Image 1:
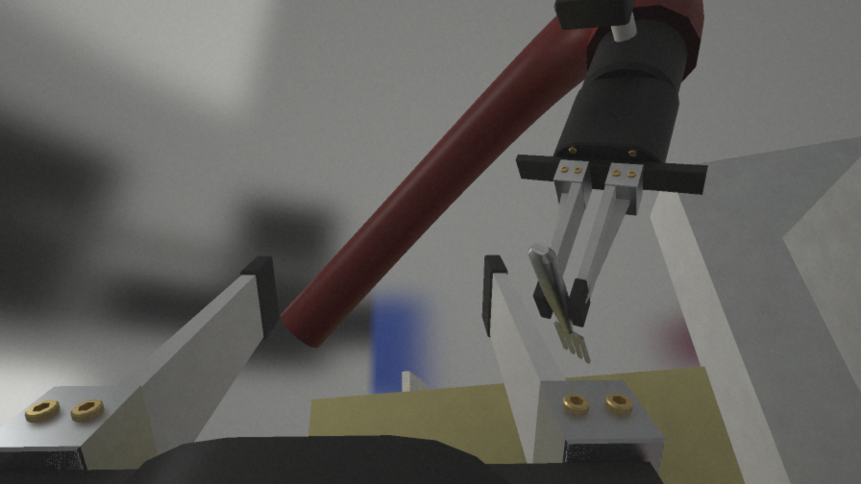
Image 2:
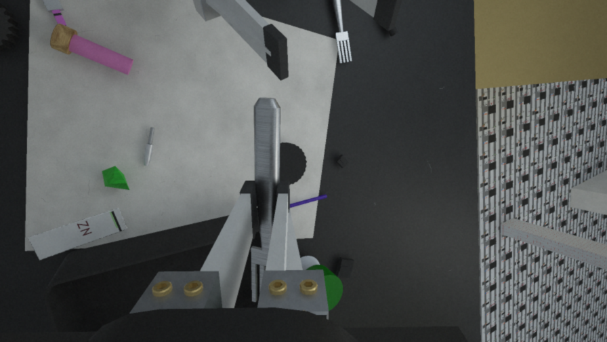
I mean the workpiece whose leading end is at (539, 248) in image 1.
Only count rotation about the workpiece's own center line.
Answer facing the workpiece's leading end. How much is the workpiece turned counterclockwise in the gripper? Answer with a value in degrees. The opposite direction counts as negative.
-18.0
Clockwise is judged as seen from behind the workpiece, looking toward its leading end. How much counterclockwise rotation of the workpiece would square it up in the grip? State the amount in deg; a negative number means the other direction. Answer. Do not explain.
-18.0
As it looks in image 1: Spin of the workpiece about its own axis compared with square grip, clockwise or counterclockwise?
Clockwise
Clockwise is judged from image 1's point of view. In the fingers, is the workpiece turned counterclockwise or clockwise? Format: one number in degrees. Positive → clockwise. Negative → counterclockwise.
18.0
